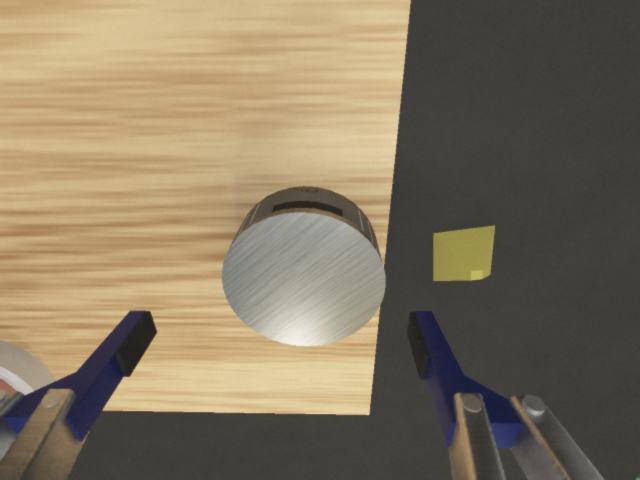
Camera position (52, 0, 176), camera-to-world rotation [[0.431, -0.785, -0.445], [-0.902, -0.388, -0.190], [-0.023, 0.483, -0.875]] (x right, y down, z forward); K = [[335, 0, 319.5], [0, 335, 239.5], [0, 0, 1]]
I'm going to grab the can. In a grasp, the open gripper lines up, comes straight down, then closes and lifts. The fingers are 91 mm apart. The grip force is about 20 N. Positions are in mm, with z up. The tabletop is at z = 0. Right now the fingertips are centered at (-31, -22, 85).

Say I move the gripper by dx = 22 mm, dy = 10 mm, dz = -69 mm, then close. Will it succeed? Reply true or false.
false

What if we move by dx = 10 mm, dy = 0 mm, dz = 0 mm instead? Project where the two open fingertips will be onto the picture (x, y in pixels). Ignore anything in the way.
(160, 302) and (423, 302)

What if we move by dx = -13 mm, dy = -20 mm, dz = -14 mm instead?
(209, 336) and (424, 337)

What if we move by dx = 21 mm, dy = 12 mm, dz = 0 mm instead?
(130, 265) and (411, 264)

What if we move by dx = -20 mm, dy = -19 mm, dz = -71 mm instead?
(235, 271) and (391, 271)

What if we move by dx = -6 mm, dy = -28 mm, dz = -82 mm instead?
(260, 248) and (413, 248)

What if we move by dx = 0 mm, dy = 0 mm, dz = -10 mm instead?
(166, 303) and (402, 304)

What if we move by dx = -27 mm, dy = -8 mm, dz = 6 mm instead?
(154, 386) and (391, 388)
